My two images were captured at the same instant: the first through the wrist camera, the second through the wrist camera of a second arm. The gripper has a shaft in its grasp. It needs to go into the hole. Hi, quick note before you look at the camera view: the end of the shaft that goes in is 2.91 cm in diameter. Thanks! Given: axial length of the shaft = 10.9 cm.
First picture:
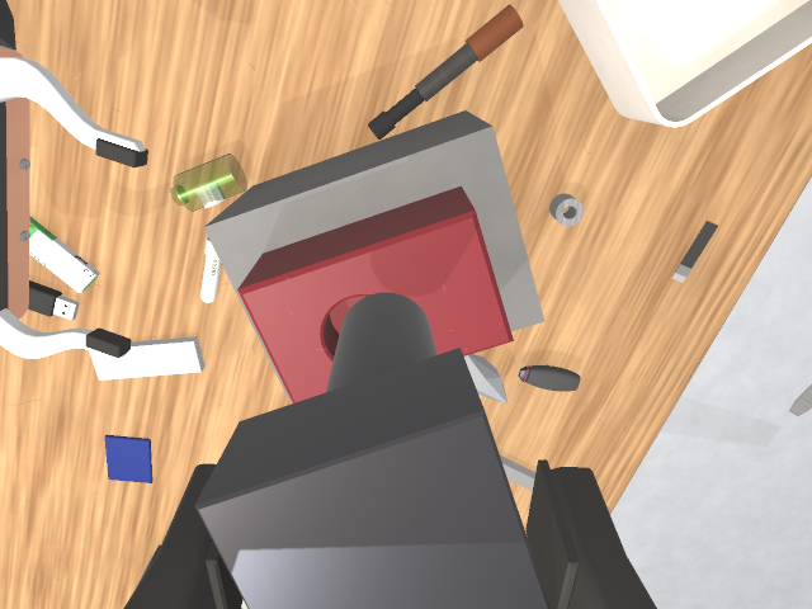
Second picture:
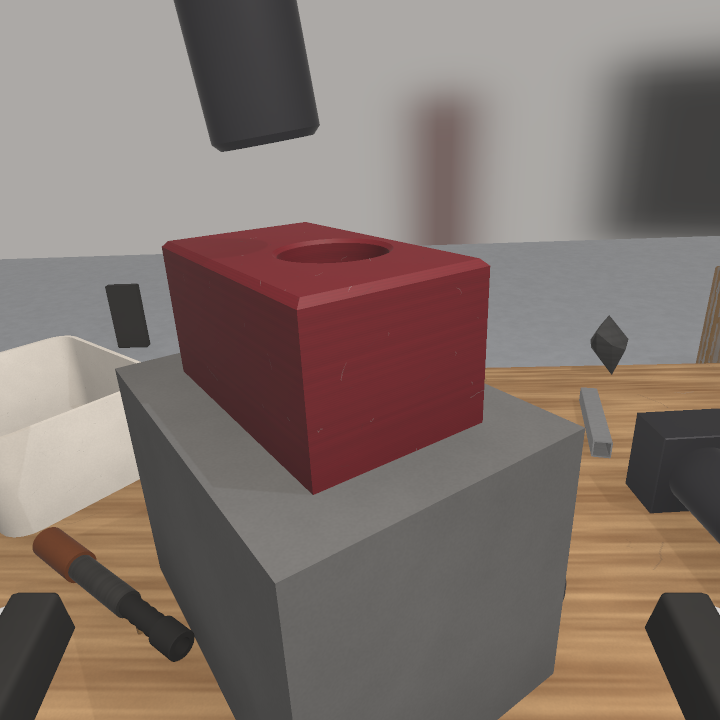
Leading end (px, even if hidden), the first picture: [385, 334]
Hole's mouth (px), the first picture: [364, 335]
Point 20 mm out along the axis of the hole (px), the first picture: [362, 360]
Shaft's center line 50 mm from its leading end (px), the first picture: [386, 399]
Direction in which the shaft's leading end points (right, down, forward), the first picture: [-0.04, -0.26, 0.96]
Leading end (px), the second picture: [267, 143]
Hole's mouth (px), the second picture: [332, 249]
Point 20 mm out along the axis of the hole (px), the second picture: [328, 174]
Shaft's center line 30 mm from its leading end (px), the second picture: [239, 14]
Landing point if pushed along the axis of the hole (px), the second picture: [278, 248]
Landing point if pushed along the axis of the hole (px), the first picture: [386, 301]

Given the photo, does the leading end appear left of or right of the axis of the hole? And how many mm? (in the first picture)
Right, 7 mm

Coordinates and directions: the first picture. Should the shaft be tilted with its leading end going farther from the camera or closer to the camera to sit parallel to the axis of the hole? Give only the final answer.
Closer

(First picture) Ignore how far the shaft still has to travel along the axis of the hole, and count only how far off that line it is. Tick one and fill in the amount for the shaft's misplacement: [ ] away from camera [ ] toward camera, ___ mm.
Toward camera, 15 mm

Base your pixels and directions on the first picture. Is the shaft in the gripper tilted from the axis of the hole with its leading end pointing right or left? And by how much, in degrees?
Left, 0.3 deg

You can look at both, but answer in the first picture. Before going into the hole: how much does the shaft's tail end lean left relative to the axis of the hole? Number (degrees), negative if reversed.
-0.3
